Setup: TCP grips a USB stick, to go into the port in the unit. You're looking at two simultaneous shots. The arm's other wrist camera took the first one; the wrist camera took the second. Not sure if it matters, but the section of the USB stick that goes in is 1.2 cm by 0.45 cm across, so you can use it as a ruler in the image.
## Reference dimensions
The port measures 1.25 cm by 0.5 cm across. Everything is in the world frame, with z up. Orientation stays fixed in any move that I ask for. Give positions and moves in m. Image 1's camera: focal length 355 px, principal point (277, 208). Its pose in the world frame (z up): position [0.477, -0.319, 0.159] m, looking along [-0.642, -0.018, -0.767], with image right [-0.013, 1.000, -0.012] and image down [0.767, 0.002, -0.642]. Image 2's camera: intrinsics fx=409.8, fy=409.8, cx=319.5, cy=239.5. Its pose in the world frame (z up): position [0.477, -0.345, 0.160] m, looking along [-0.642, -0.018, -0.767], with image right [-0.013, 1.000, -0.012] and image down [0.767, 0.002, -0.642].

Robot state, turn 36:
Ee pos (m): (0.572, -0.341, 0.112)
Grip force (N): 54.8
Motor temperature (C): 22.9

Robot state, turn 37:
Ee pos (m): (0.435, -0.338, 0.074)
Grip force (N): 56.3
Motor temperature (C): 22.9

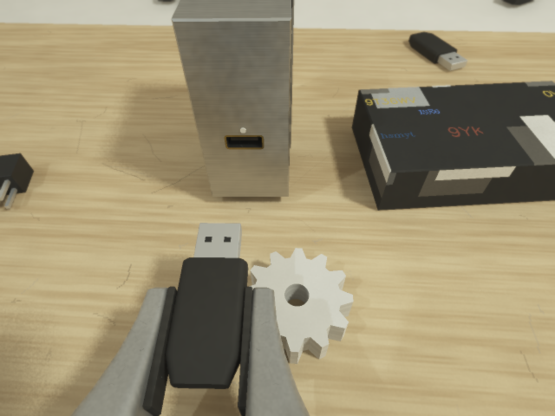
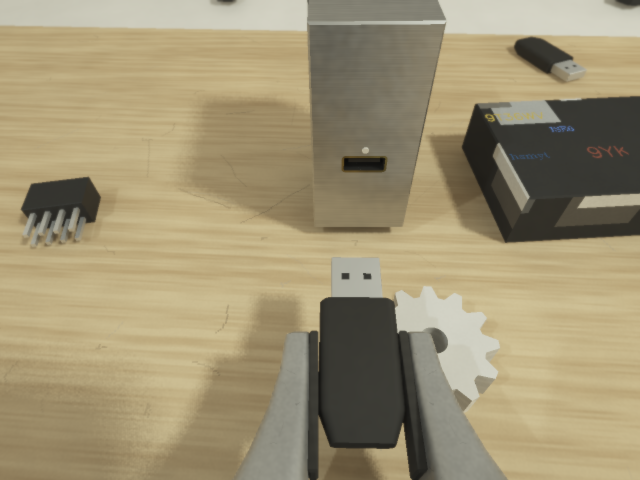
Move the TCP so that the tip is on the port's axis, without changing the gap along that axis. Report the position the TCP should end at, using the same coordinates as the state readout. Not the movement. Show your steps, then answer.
Now at (0.435, -0.338, 0.074)
Move by (0.000, 0.004, 0.002)
x: 0.435 + 0.000 = 0.435
y: -0.338 + 0.004 = -0.334
z: 0.074 + 0.002 = 0.076
Answer: (0.435, -0.334, 0.076)
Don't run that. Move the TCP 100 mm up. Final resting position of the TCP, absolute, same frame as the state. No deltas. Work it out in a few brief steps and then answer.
Now at (0.435, -0.338, 0.074)
Move by (0.000, 0.000, 0.100)
x: 0.435 + 0.000 = 0.435
y: -0.338 + 0.000 = -0.338
z: 0.074 + 0.100 = 0.174
Answer: (0.435, -0.338, 0.174)
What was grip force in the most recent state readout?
56.3 N
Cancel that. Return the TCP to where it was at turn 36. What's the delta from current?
(0.137, -0.003, 0.038)
